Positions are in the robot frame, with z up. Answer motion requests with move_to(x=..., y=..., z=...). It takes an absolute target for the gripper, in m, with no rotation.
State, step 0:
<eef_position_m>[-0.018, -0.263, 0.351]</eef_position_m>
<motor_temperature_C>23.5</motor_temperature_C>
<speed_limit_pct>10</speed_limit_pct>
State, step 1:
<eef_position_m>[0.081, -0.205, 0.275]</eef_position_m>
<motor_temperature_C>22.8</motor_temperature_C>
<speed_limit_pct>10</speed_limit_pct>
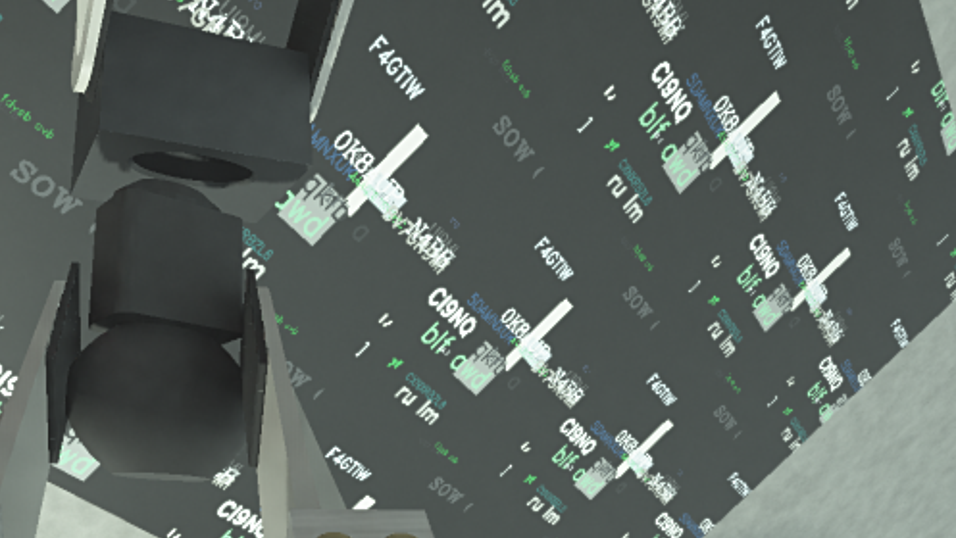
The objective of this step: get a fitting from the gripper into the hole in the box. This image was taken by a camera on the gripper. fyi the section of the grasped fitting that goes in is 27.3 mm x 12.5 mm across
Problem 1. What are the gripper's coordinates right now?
[0.081, -0.205, 0.275]
